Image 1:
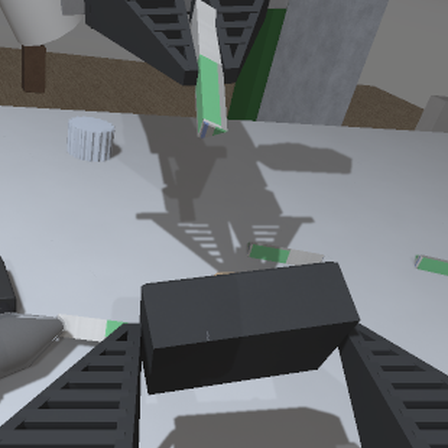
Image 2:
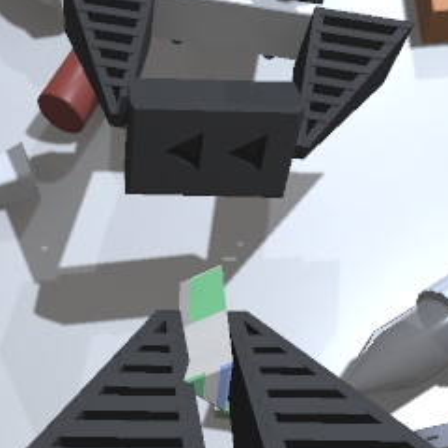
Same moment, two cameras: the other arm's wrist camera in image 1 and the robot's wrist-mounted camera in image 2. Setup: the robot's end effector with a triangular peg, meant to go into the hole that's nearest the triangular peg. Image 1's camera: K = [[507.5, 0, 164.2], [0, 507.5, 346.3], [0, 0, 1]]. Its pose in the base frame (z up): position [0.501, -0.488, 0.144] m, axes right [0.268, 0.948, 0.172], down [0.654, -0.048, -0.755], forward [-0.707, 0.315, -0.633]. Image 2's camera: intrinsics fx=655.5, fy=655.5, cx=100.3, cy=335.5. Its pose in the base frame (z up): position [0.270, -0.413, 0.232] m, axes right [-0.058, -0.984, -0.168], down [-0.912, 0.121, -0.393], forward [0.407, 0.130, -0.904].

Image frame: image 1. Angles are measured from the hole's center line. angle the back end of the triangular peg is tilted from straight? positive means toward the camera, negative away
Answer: +12.8°
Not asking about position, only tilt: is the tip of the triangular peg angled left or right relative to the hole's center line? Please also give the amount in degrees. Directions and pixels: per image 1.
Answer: 12.0° left
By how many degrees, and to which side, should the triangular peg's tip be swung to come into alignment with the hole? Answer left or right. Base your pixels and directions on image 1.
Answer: 12.0 degrees, right
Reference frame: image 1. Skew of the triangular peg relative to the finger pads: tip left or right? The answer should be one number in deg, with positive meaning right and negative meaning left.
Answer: -6.3
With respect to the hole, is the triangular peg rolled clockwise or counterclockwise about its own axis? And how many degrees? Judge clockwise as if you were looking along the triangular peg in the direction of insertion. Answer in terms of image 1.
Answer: 0.7° counterclockwise
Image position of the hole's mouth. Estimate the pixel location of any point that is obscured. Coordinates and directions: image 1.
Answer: (253, 295)
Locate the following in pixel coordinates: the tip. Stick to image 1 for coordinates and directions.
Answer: (209, 131)
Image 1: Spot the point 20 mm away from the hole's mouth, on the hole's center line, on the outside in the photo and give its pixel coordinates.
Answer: (236, 237)
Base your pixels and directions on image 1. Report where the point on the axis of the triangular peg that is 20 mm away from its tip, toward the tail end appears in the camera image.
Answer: (206, 76)
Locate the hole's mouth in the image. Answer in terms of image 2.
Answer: (189, 151)
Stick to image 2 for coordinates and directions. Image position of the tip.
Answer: (205, 284)
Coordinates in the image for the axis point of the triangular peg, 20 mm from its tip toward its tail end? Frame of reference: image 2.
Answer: (207, 322)
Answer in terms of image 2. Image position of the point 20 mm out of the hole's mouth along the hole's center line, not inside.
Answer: (195, 187)
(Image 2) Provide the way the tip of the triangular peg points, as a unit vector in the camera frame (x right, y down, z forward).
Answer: [0.12, -0.46, 0.88]
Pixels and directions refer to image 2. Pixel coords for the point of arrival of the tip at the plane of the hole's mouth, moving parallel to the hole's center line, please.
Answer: (183, 151)
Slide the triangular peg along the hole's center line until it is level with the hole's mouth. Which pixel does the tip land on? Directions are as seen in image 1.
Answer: (259, 295)
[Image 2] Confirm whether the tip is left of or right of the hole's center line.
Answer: left
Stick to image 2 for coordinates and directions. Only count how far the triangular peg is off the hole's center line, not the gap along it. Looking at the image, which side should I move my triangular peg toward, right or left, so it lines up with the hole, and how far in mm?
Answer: Right, 1.5 mm
